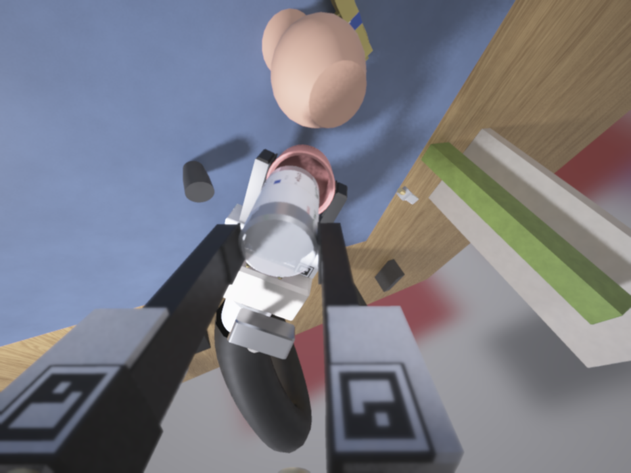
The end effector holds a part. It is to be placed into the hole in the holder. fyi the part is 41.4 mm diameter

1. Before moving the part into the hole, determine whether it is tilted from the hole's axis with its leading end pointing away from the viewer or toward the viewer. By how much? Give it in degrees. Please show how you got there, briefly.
If it were straight, the part would be seen about 17° from end-on
It's seen about 25° from end-on
Its tail end leans 25 - 17 = 8° away from the viewer, so its leading end points toward the viewer
Answer: Toward, 8°

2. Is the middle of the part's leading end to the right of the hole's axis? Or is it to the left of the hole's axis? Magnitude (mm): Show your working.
Leading end at [292, 191], hole at [300, 186]
Gap along the axis ≈ 3.3 mm
Pushed straight in, it lands at [292, 190]
Its miss has a component of 7.1 px to the left
Scale that way ≈ 1.3 px/mm
Offset = 7.1 / 1.3 = 5.5 mm
Answer: Left, 5.5 mm

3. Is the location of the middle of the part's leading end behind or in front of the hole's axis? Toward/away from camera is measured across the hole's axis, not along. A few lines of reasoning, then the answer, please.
Leading end at [292, 191], hole at [300, 186]
Gap along the axis ≈ 3.3 mm
Pushed straight in, it lands at [292, 190]
Its miss has a component of 5.5 px away from the viewer
Scale that way ≈ 1.26 px/mm
Offset = 5.5 / 1.26 = 4.4 mm
Answer: Behind

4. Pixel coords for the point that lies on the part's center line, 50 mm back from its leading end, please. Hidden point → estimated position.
[283, 226]

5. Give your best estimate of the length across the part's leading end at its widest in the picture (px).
49 px

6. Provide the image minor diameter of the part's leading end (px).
45 px

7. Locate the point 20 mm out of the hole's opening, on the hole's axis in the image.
[299, 194]

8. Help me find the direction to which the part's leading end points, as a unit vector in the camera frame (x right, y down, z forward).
[0.02, -0.57, 0.82]

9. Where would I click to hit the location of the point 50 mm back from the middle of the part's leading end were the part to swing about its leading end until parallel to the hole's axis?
[284, 216]
